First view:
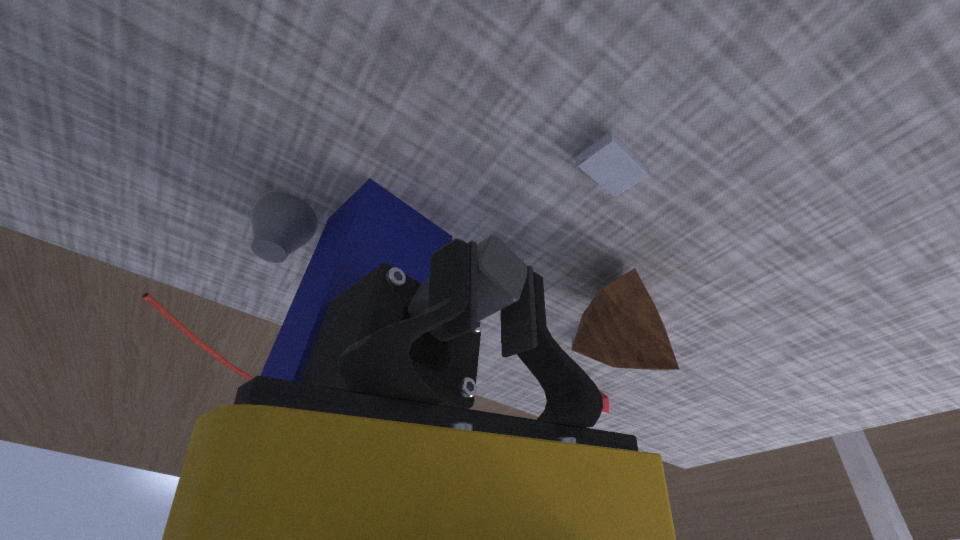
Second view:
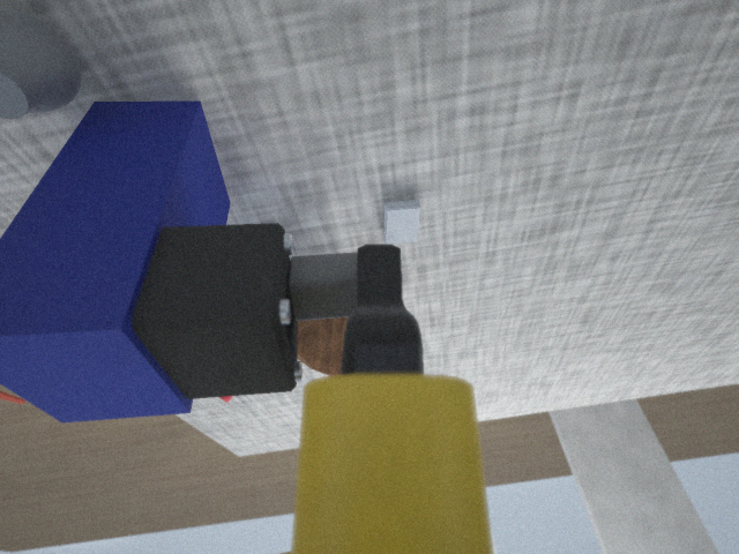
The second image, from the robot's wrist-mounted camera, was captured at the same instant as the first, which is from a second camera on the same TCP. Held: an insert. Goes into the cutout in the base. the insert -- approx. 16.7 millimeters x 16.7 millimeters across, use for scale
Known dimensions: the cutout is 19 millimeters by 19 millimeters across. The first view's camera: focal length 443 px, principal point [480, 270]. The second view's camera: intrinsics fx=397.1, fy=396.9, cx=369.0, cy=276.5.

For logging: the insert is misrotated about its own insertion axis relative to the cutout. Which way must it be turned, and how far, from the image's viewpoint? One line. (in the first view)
counterclockwise 15.9 degrees
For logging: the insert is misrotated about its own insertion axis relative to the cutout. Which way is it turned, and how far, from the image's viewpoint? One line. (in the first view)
clockwise 15.9 degrees
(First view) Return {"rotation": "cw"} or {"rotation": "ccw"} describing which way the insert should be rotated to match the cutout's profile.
{"rotation": "ccw"}
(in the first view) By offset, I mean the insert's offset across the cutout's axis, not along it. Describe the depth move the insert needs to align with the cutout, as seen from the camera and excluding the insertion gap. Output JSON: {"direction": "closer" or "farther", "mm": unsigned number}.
{"direction": "closer", "mm": 7}
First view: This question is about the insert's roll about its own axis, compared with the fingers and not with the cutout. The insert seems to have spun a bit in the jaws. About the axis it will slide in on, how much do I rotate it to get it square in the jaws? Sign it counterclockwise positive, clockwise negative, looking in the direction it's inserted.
27.2°
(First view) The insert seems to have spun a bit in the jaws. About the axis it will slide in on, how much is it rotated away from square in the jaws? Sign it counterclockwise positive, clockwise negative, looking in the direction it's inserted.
-27.2°
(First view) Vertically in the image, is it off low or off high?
High
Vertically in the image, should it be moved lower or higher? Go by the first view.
Lower
